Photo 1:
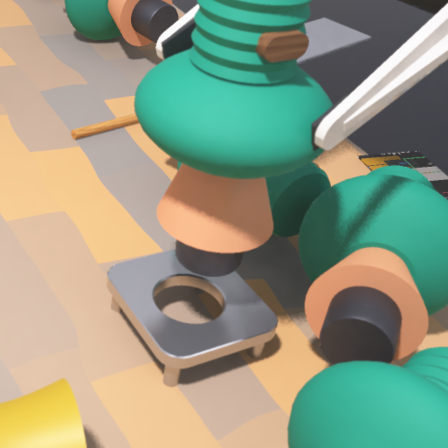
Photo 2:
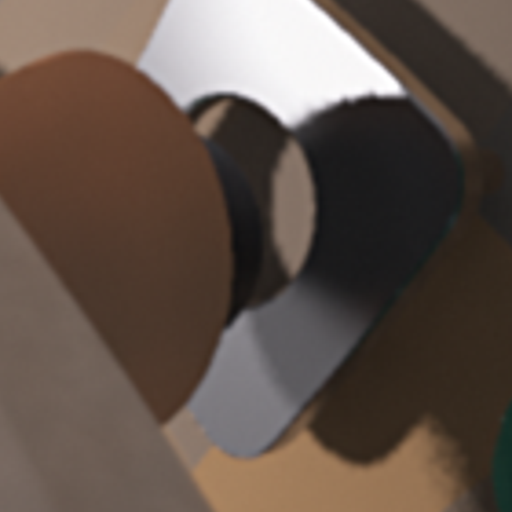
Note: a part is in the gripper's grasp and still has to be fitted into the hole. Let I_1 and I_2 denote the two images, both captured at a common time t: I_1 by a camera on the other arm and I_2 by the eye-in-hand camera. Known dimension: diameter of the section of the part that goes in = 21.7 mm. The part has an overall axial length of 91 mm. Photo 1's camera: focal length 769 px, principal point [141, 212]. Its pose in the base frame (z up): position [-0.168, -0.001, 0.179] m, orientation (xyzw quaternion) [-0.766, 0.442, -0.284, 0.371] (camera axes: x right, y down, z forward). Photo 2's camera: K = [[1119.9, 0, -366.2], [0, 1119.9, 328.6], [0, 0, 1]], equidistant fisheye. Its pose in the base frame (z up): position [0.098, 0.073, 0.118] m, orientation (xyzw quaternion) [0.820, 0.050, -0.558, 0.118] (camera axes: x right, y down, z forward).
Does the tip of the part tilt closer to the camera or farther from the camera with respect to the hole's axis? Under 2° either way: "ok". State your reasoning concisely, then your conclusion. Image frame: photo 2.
If it were straight, the part would be seen about 41° from end-on
It's seen about 40° from end-on
Its back end leans 41 - 40 = 1° closer to the camera, so its tip points farther from the camera
=> ok
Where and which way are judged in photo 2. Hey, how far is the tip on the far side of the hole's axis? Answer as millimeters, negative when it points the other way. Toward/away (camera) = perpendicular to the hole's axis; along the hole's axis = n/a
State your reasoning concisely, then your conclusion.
Photo 2: tip at [183, 236], hole at [227, 202]
Photo 1: tip at [207, 256], hole at [189, 297]
Let g be the gap along the axis, d the offset away from photo 2's camera, and s the offset downward in photo 2
s ≈ 3.0 mm
In photo 2 it looks 4.9 mm out along the axis: 0.62 g + 0.78 d - 0.01 s = 4.9
In photo 1 it looks 14.0 mm out along the axis: 0.77 g - 0.64 d - 0.04 s = 14.0
Solving: g = 14.2 mm, d = -5.0 mm
=> -5.0
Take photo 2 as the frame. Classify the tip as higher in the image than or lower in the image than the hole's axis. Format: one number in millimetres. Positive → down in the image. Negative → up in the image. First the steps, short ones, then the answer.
Tip at [183, 236], hole at [227, 202]
Gap along the axis ≈ 14.2 mm
Pushed straight in, it lands at [264, 225]
Its miss has a component of 27.8 px down in the image
Scale that way ≈ 9.13 px/mm
Offset = 27.8 / 9.13 = 3.0 mm
=> +3.0
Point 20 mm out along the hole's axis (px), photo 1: [198, 249]
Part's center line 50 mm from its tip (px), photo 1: [232, 117]
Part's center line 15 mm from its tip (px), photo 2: [81, 248]
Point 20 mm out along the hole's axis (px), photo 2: [106, 215]
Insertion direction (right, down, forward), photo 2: [0.93, -0.14, 0.35]
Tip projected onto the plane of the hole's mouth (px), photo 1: [201, 290]
